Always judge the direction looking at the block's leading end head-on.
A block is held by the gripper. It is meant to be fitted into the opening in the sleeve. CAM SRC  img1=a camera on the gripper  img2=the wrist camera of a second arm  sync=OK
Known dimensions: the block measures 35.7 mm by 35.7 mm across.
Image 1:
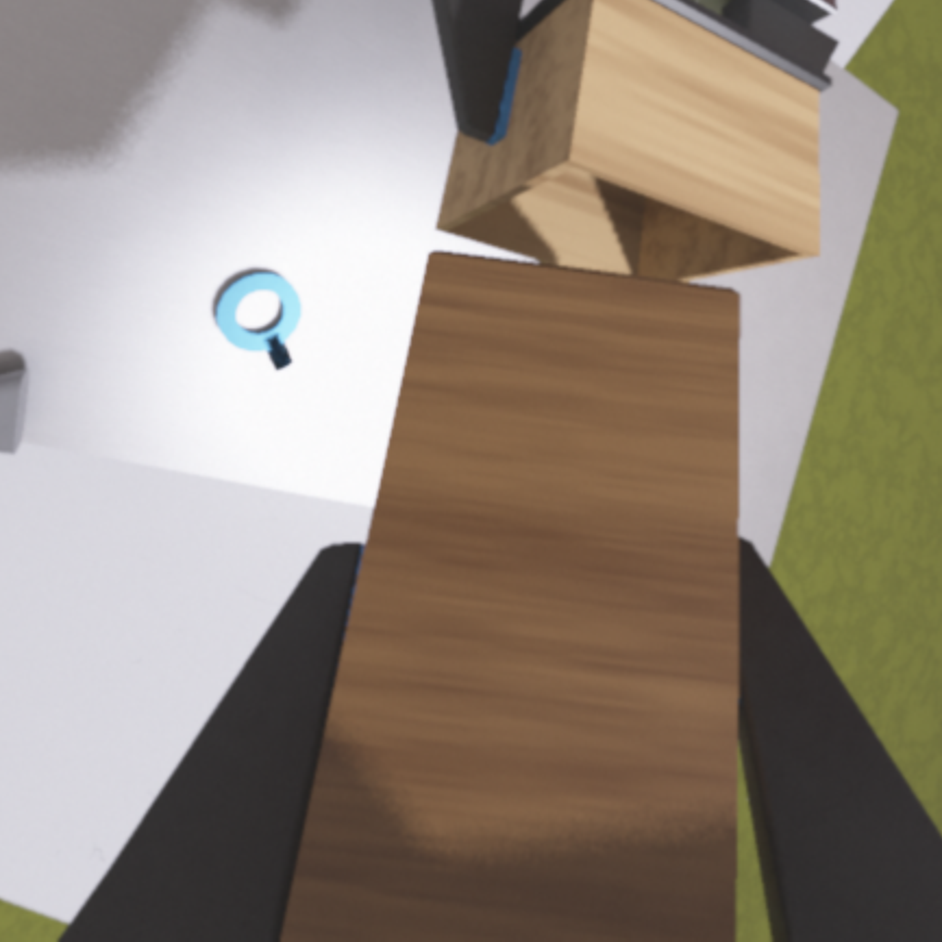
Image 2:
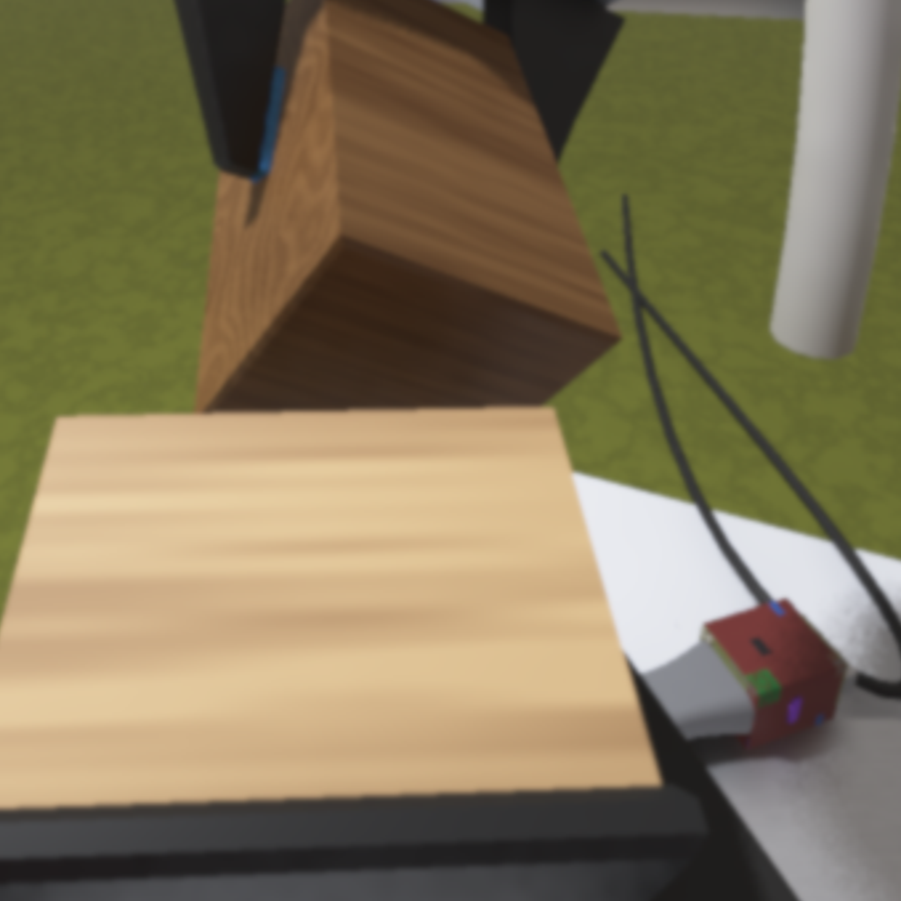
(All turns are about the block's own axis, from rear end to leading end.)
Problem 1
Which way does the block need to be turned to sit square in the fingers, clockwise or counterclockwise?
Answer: Clockwise
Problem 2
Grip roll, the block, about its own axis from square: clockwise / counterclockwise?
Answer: Counterclockwise
